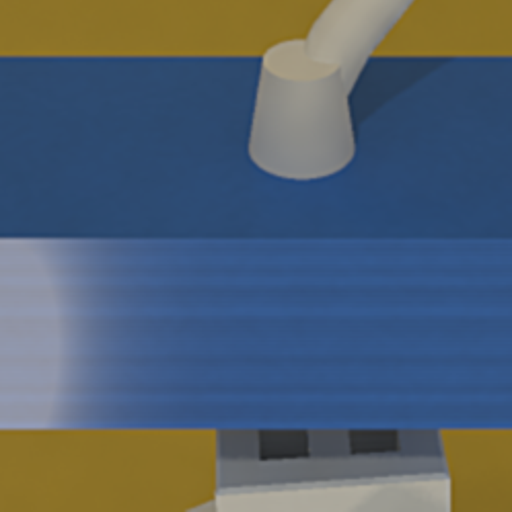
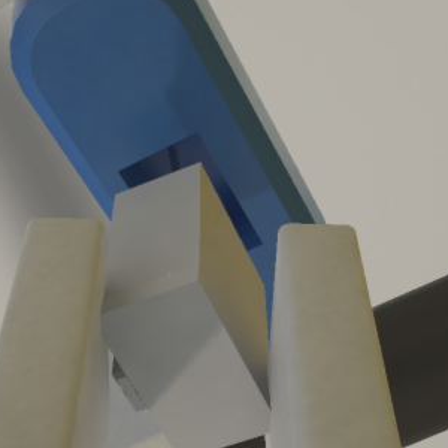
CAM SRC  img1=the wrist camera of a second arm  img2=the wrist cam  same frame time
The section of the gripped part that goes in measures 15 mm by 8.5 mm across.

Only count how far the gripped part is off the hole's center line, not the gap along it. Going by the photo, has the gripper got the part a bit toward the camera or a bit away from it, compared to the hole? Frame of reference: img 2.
A bit toward the camera, 1.7 mm.
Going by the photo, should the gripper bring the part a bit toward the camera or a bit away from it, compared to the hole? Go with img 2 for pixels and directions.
A bit away from the camera, 1.7 mm.
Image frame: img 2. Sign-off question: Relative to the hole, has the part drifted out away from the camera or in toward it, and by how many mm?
In toward the camera, 1.7 mm
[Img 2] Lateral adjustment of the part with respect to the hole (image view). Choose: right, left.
Right
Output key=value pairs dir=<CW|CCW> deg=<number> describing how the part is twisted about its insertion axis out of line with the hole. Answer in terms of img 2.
dir=CW deg=2
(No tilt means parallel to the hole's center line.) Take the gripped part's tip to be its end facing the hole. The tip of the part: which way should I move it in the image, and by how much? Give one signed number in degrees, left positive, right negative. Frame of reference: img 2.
7°
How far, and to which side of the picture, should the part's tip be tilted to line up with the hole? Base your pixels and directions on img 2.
7° to the left
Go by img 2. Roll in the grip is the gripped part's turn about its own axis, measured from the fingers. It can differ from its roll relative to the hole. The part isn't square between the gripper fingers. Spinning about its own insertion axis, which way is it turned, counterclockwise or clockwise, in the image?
counterclockwise
